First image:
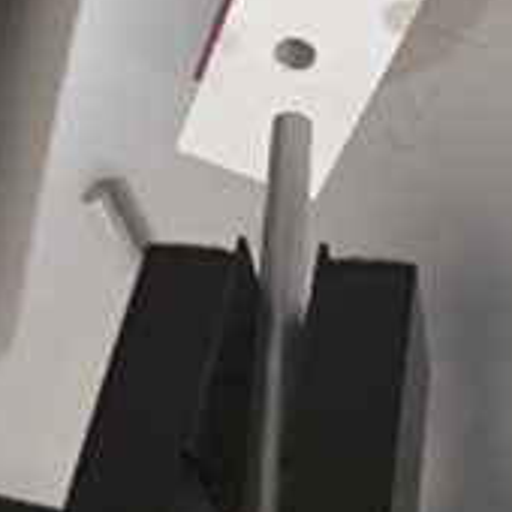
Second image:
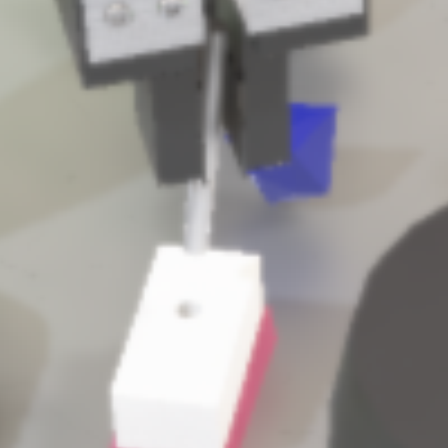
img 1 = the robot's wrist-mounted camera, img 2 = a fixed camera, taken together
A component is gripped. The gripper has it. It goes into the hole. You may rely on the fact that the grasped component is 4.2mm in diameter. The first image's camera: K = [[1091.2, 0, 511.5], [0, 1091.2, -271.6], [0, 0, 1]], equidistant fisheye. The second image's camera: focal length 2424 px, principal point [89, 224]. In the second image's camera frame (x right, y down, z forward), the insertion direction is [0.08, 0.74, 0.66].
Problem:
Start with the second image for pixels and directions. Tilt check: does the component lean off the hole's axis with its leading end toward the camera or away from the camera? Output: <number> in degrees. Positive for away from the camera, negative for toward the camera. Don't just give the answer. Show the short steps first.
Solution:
If it were straight, the component would be seen about 48° from end-on
It's seen about 50° from end-on
Its tail end leans 50 - 48 = 2° away from the camera, so its leading end points toward the camera
Answer: -2
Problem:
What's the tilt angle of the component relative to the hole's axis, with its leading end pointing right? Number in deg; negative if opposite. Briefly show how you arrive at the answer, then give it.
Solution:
Leading end at [195, 248]
30 mm back along its center line: [209, 103]
If it were straight, that would be at [185, 107]
The difference has a component of 24.6 px right
At about 6.38 px/mm, that's 24.6 / 6.38 = 3.9 mm
Its tail end leans asin(3.9 / 30) = 7° that way, so its leading end points left
Answer: -7
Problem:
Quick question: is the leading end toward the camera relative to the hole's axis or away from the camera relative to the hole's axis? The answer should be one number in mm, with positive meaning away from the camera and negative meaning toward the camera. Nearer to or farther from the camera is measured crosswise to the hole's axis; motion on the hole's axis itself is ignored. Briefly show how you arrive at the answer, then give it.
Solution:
The second image: leading end at [195, 248], hole at [188, 308]
The first image: leading end at [292, 126], hole at [294, 55]
Let g be the gap along the axis, d the offset away from the second image's camera, and s the offset to the right in the second image
s ≈ 1.9 mm
In the second image it looks 9.7 mm out along the axis: 0.72 g + 0.69 d = 9.7
In the first image it looks 6.8 mm out along the axis: 0.68 g - 0.73 d - 0.11 s = 6.8
Solving: g = 12.0 mm, d = 1.6 mm
Answer: 1.6
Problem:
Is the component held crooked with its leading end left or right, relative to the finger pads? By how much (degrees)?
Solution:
8° left
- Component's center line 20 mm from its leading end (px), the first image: [281, 287]
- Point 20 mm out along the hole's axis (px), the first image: [256, 192]
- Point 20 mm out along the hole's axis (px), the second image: [181, 219]
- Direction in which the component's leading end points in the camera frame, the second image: [-0.05, 0.77, 0.64]
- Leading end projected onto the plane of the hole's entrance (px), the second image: [198, 301]
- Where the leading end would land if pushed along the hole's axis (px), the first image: [312, 48]
